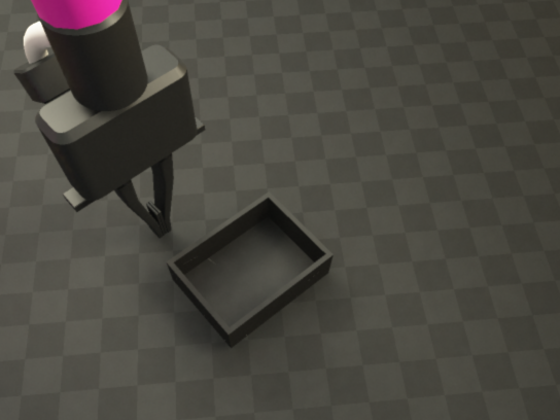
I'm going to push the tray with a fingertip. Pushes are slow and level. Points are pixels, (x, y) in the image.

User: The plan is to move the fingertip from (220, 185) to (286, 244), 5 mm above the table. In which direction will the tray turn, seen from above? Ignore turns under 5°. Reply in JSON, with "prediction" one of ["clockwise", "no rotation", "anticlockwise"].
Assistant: {"prediction": "clockwise"}
